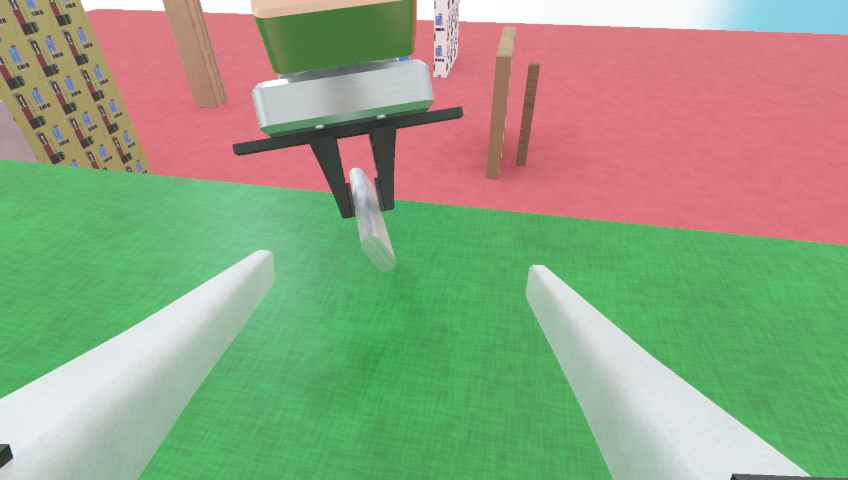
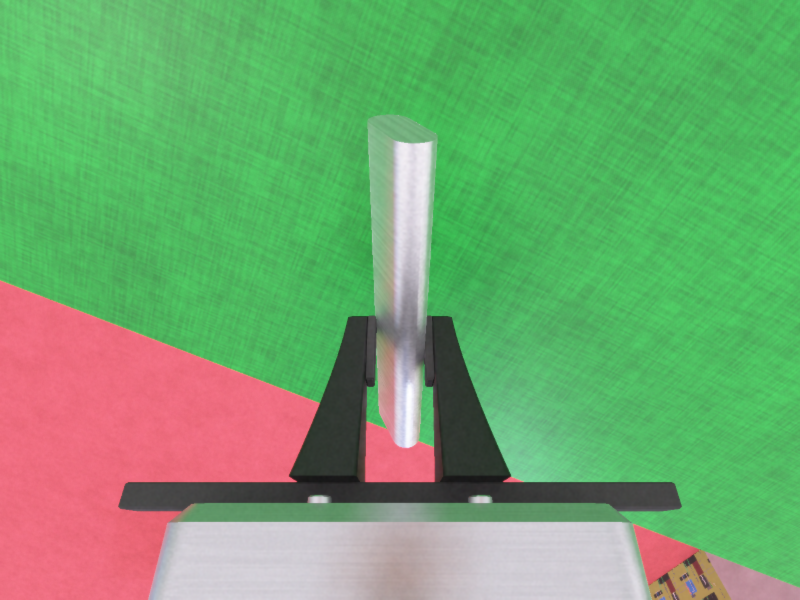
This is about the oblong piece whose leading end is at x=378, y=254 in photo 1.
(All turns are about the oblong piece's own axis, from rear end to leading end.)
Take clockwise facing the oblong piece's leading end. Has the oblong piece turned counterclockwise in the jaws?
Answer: Yes

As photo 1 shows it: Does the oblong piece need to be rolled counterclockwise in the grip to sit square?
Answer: No
